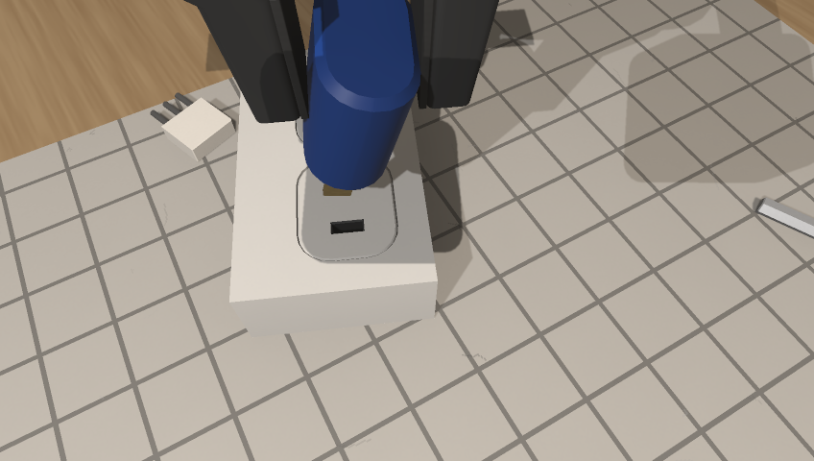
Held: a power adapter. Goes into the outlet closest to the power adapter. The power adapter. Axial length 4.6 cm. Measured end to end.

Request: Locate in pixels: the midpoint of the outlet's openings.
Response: (346, 205)

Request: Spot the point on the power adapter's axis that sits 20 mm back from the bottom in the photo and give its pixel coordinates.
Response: (346, 121)

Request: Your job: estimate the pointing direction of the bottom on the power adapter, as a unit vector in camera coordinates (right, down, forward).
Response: [-0.23, 0.38, 0.90]

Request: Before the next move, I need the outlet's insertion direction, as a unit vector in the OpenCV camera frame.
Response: [0.00, 0.52, 0.85]

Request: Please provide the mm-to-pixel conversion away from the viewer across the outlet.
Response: 3.2

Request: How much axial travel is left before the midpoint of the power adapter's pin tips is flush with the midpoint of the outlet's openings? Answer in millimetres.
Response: 15.6 mm

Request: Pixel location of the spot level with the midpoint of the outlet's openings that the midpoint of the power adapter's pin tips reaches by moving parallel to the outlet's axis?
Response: (342, 206)

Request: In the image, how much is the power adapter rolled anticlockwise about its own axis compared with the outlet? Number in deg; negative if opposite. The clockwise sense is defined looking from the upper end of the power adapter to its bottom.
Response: 0.0

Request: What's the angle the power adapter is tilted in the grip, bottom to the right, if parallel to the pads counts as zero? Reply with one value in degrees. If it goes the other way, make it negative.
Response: -12.4

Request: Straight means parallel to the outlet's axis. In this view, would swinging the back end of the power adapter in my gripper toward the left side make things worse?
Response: No

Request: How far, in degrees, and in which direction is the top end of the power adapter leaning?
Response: 11.4° to the right

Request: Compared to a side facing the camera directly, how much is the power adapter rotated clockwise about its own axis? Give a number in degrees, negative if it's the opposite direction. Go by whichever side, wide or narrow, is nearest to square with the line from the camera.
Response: -14.6

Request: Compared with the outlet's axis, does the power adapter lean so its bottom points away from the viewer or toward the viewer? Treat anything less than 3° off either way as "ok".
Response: Away

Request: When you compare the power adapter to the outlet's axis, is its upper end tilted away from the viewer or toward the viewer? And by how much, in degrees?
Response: Toward, 10.9°
